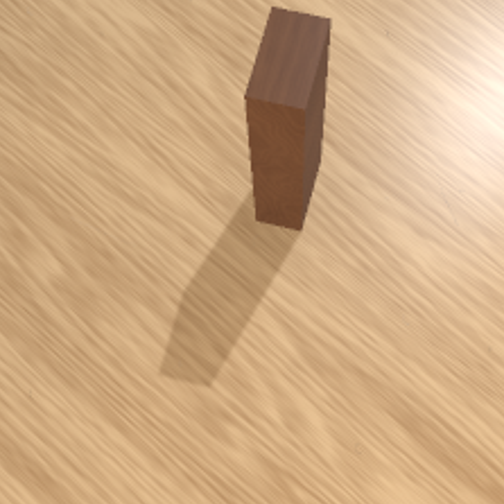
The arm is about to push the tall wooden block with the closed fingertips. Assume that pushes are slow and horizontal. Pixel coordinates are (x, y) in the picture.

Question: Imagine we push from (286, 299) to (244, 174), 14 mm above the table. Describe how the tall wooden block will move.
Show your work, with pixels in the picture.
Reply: In the picture, it goes mostly up.
The center of mass is at (288, 133). Projected to the push's height, it's at (288, 173).
The push's line passes left of the center of mass.
Pushing up, left of the center of mass, turns it clockwise.
Answer: It slides, and turns clockwise by about 35° (seen from above).
